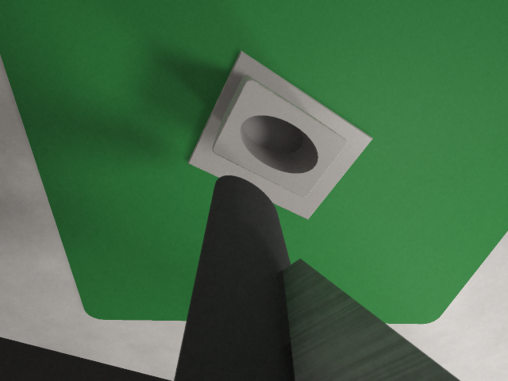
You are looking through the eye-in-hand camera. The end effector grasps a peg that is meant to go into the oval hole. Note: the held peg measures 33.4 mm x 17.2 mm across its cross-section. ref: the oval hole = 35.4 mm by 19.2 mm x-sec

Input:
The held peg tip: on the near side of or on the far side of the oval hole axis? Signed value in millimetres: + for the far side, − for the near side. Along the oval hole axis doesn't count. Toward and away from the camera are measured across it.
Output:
18
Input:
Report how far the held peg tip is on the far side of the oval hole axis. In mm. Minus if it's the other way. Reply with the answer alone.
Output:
18
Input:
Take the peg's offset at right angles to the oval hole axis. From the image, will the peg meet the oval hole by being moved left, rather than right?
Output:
No
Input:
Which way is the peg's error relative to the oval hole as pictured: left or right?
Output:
Left
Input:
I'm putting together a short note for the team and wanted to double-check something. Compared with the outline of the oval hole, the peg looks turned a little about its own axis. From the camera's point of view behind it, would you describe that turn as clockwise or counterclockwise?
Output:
Clockwise
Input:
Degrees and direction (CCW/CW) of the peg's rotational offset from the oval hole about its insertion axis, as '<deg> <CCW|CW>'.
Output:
18.0 CW
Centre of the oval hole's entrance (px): [280, 146]
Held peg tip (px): [248, 205]
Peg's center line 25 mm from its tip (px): [250, 248]
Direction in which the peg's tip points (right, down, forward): [-0.07, -0.46, 0.88]
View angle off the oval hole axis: 20.1°
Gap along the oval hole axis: 9 mm
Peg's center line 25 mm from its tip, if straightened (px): [250, 248]
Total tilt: 0.0°
